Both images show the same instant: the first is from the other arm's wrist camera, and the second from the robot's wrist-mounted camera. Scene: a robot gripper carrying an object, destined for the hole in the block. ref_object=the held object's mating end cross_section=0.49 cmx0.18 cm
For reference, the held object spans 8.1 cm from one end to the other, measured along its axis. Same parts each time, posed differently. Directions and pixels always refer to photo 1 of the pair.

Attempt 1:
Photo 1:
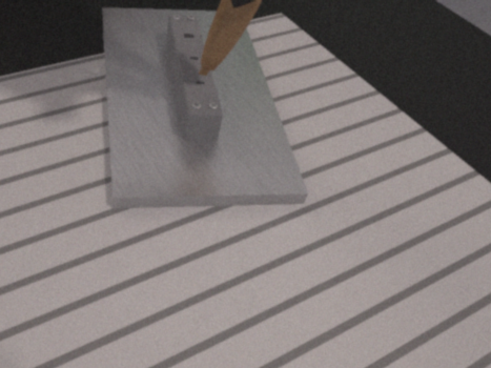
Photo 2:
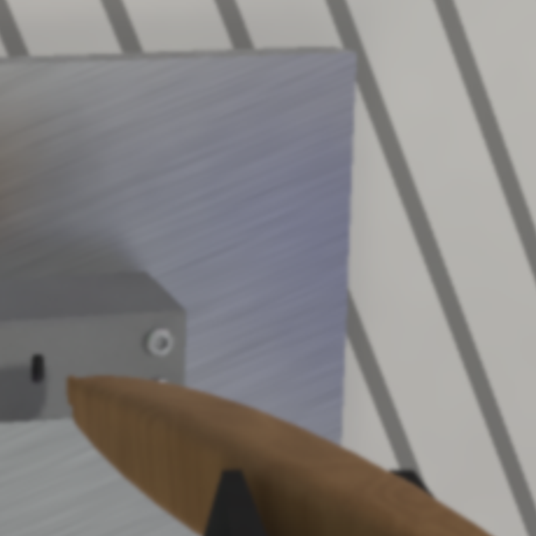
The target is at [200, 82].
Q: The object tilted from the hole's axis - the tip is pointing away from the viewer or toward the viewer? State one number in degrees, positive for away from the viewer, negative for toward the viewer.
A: 8

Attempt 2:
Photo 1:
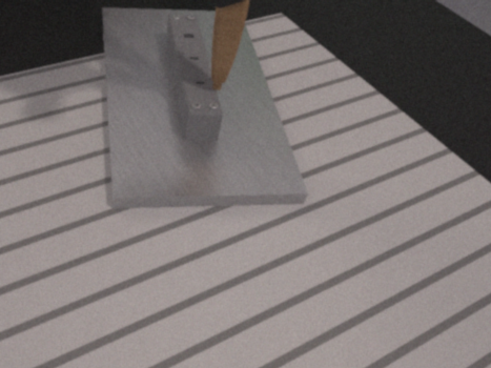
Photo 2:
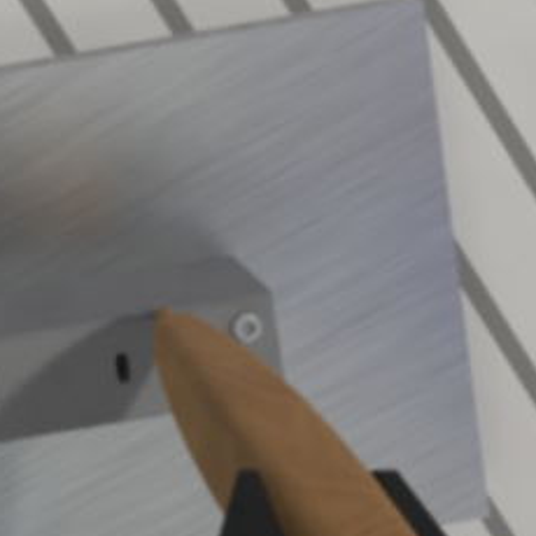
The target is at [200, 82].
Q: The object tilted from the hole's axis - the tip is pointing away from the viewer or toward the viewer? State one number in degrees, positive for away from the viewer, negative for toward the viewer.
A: 0

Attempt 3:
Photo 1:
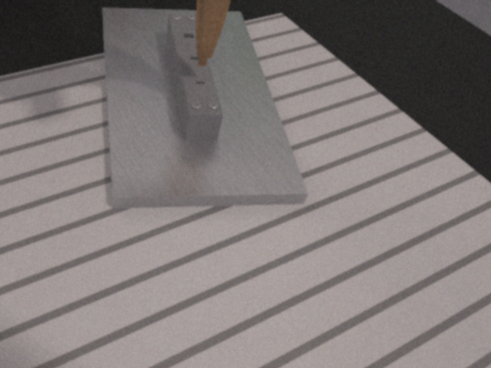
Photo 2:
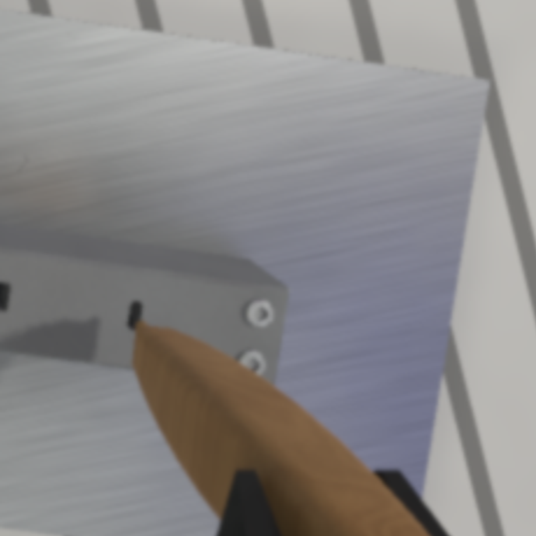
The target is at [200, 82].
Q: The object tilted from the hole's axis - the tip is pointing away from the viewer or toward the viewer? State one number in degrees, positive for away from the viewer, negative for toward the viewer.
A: 4

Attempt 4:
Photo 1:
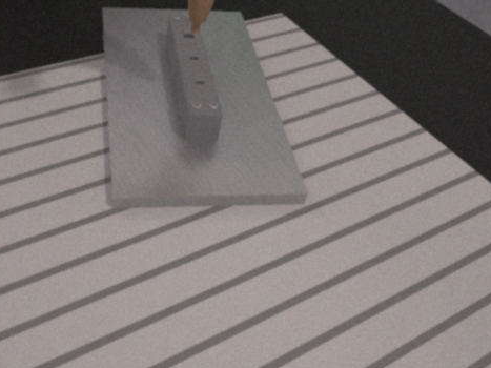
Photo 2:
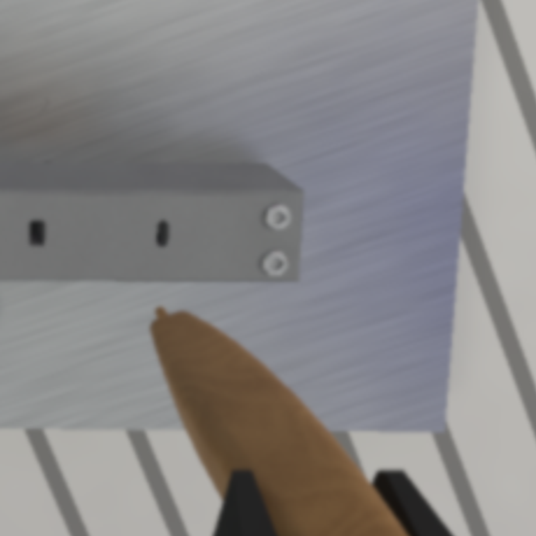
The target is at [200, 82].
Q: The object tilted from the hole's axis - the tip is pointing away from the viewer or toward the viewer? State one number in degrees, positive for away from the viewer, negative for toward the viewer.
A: 0

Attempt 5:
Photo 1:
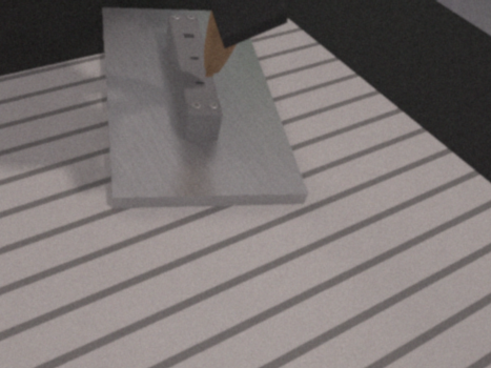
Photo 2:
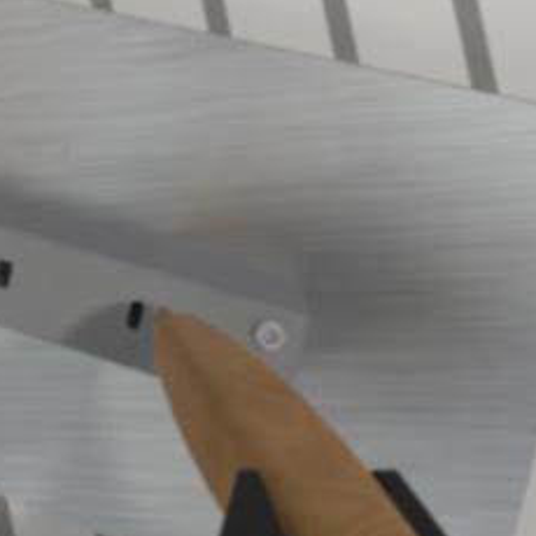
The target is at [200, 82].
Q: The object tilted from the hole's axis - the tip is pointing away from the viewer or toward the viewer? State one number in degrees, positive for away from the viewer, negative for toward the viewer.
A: 20

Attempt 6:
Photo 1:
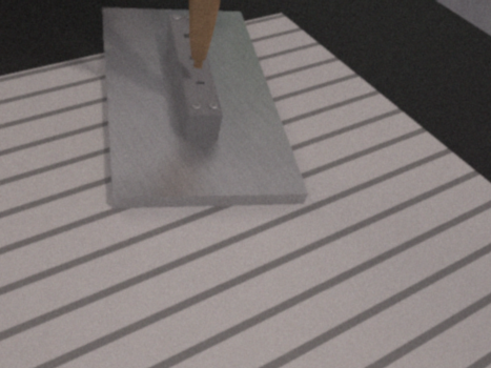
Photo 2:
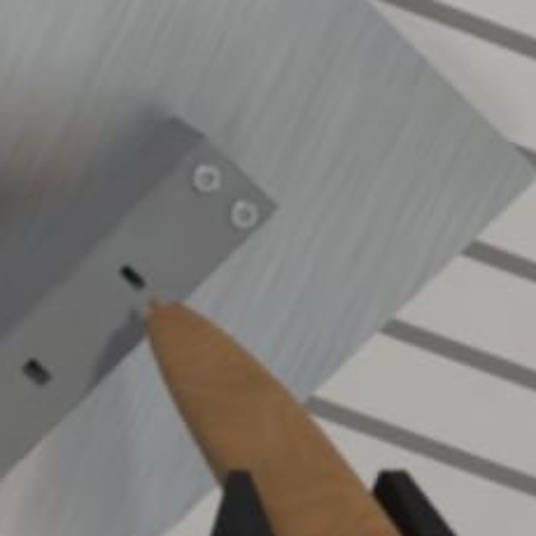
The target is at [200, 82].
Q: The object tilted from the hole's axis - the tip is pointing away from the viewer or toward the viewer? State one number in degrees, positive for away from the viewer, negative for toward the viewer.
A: 0
